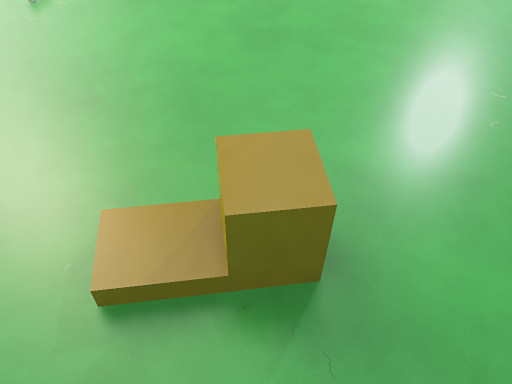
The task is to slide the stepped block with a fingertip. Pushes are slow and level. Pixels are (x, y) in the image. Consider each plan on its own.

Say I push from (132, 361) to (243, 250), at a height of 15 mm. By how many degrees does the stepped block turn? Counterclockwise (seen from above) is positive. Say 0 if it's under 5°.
34

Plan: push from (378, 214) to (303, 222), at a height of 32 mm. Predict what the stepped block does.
It slides, and turns clockwise by about 20° (seen from above).

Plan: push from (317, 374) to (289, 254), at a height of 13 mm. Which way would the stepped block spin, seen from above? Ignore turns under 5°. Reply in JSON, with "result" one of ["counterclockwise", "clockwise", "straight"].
{"result": "counterclockwise"}

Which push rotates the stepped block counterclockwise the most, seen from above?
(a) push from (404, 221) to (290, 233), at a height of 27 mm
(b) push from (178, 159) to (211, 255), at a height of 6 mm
(b)
